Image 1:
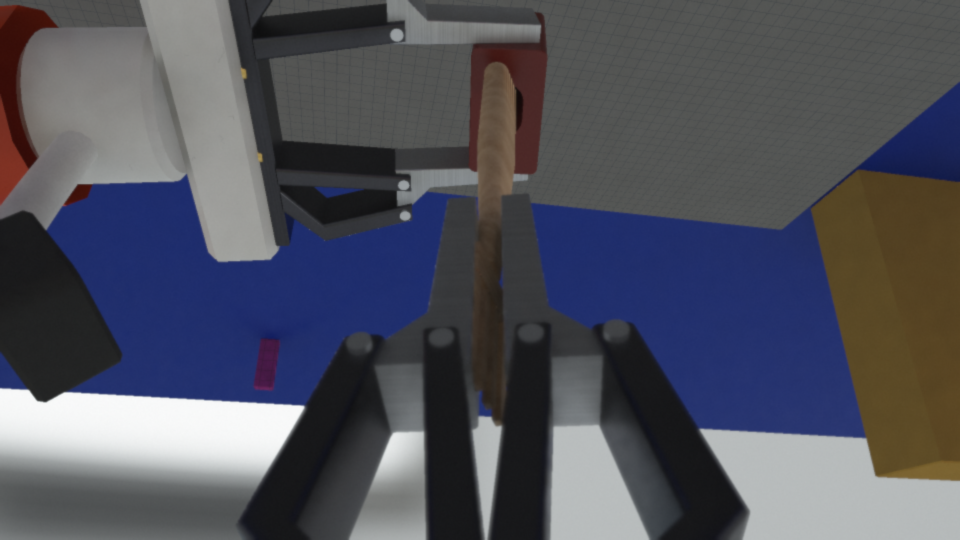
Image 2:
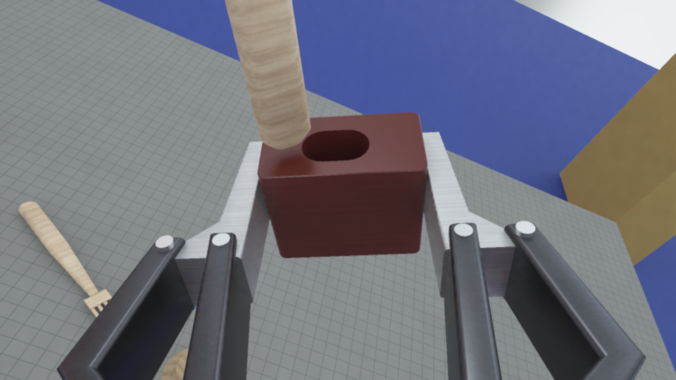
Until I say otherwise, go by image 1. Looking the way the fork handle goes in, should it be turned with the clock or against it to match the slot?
With it
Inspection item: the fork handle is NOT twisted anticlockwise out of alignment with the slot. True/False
False
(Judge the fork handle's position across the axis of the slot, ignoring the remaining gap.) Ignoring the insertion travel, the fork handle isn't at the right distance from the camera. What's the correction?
Move it farther from the camera.
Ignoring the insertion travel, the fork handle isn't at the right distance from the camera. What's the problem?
It's too close to the camera.
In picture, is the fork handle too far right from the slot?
No
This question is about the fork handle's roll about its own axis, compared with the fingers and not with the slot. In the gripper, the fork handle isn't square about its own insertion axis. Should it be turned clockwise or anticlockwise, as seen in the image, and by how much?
clockwise, 17°
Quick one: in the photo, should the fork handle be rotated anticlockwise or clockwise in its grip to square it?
It should be rotated clockwise in its grip.
